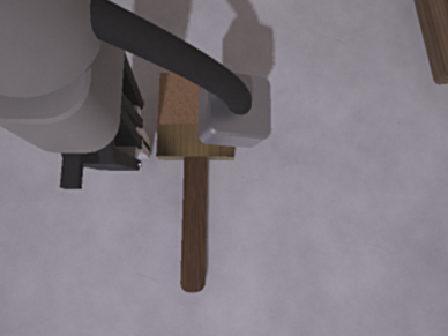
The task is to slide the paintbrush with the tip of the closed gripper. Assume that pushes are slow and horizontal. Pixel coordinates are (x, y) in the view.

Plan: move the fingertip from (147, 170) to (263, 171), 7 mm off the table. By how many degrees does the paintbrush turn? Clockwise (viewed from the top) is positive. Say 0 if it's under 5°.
-45
